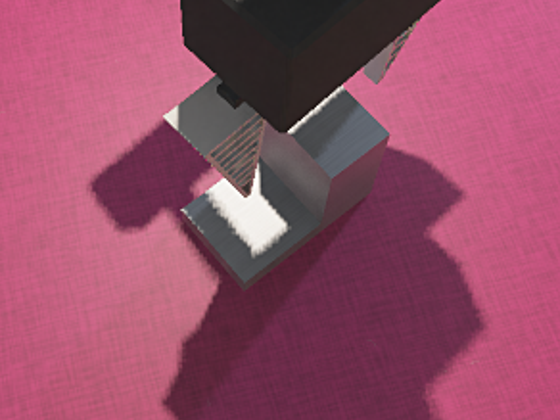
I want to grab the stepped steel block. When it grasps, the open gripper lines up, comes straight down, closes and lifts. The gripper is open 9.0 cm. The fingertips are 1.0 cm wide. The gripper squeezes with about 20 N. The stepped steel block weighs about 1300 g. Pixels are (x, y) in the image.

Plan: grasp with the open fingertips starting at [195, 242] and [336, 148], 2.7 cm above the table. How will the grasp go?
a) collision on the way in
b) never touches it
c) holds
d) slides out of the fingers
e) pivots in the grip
a
